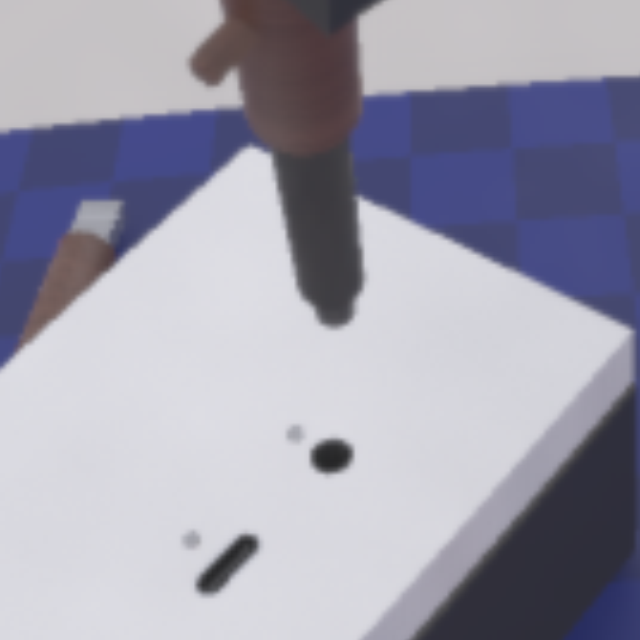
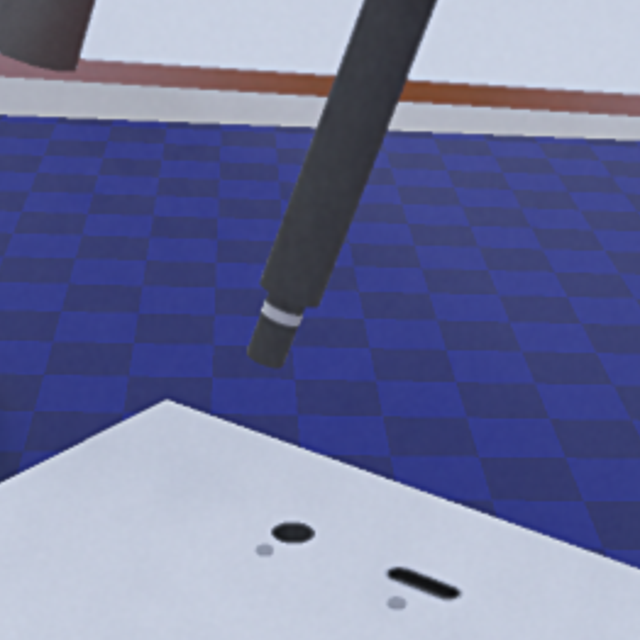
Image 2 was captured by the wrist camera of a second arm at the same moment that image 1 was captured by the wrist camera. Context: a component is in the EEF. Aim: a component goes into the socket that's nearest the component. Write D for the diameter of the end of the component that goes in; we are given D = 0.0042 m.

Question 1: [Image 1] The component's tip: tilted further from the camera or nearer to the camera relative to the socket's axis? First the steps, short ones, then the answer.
If it were straight, the component would be seen about 43° from end-on
It's seen about 23° from end-on
Its back end leans 43 - 23 = 20° nearer to the camera, so its tip points further from the camera
So: Further

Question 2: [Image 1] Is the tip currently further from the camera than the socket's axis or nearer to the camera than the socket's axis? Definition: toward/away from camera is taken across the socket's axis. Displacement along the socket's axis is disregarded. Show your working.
Image 1: tip at (334, 310), socket at (331, 456)
Image 2: tip at (264, 359), socket at (293, 532)
Let g be the gap along the axis, d the offset away from image 1's camera, and s the offset to the right in image 1
s ≈ 3.7 mm
In image 1 it looks 14.4 mm out along the axis: 0.62 g + 0.79 d - 0.01 s = 14.4
In image 2 it looks 18.6 mm out along the axis: 0.86 g - 0.12 d + 0.49 s = 18.6
Solving: g = 19.9 mm, d = 2.7 mm
So: Further

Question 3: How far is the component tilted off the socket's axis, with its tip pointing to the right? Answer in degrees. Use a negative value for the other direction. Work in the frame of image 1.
-1

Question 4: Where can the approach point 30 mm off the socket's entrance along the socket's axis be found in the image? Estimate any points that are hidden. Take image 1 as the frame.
(287, 269)

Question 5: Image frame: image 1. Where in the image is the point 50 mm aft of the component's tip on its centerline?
(295, 47)

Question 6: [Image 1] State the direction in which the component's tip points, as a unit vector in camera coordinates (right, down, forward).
[0.09, 0.32, 0.94]

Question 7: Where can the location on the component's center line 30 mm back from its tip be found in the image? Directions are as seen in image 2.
(366, 91)

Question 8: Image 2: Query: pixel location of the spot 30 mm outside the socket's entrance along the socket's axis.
(300, 282)

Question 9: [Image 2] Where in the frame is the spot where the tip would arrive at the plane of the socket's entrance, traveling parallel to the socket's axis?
(262, 519)

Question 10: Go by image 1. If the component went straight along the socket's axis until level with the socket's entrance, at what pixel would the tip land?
(359, 429)

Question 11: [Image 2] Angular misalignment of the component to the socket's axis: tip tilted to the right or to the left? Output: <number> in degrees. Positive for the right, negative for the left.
-19
